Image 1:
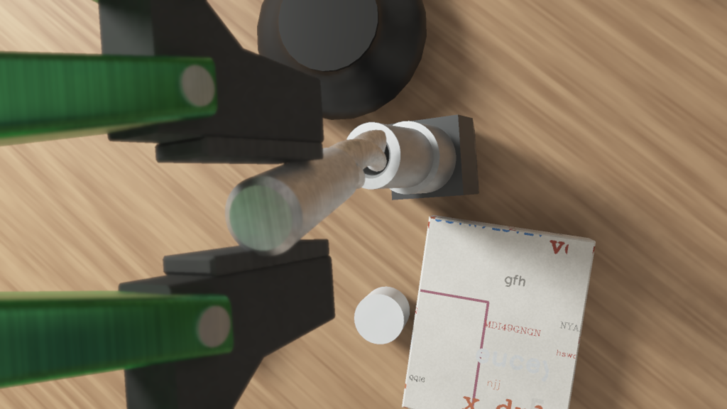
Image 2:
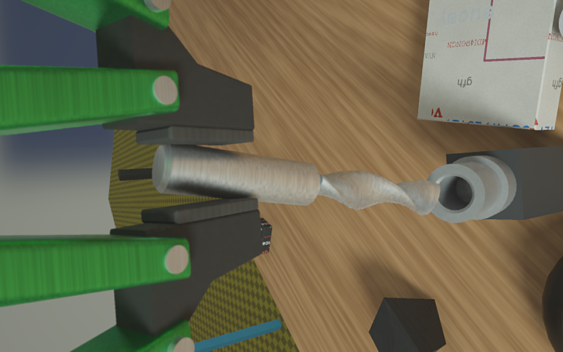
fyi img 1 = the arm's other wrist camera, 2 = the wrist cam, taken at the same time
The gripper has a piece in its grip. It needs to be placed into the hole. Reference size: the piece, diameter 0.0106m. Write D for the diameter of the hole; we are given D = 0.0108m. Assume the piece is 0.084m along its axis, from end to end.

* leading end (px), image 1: x=375, y=149
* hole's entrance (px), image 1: x=370, y=155
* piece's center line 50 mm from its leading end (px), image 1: x=327, y=178
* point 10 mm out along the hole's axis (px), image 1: x=351, y=154
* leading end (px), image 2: x=431, y=199
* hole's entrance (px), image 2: x=453, y=193
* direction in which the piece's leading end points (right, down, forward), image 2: [0.84, 0.11, 0.53]
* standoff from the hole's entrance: 5.7 mm
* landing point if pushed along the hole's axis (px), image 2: x=437, y=197
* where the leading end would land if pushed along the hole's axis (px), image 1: x=385, y=150

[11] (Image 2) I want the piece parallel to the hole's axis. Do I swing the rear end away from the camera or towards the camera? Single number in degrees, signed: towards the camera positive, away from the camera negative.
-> 15

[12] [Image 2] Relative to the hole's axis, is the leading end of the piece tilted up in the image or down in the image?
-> down

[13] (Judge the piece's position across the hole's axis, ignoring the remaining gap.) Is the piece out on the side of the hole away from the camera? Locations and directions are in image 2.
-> Yes

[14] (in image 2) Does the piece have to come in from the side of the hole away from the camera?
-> Yes
